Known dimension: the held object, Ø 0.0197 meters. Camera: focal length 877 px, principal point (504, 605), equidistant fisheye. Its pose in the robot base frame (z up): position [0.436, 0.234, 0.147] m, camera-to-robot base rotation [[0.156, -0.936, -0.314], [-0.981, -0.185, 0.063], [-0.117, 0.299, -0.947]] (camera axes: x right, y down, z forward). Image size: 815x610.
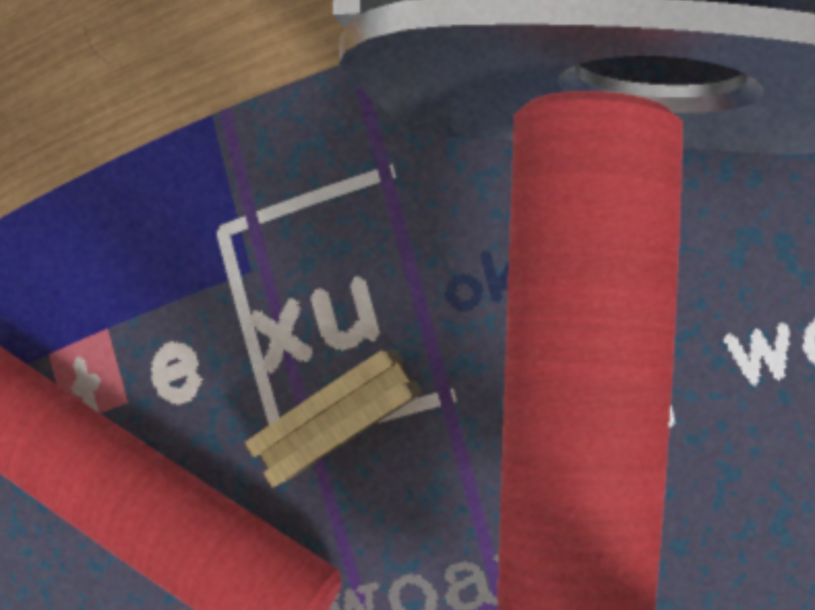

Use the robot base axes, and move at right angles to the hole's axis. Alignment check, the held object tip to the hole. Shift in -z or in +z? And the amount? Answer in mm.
4.2 mm -z

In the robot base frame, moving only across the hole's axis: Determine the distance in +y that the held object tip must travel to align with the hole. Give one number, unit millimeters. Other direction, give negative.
-7.3

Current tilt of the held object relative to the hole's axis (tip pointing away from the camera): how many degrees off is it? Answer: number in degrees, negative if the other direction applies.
0

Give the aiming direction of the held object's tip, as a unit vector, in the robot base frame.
[0.99, 0.12, 0.00]

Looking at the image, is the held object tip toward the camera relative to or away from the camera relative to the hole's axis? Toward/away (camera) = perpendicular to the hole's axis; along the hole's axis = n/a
toward

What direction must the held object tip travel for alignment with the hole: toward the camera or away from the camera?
away

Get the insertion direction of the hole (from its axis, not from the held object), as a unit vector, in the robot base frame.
[0.99, 0.12, 0.00]
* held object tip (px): (598, 110)
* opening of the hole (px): (660, 87)
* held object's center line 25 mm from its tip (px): (591, 315)
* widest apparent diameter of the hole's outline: 173 px
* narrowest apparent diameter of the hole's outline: 47 px
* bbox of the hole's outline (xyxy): [574, 61, 747, 109]
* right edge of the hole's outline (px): (746, 94)
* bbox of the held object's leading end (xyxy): [527, 90, 670, 126]
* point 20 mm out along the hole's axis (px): (655, 242)
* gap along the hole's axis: 4.6 mm
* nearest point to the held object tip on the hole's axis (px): (659, 121)
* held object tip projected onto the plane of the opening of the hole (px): (599, 74)
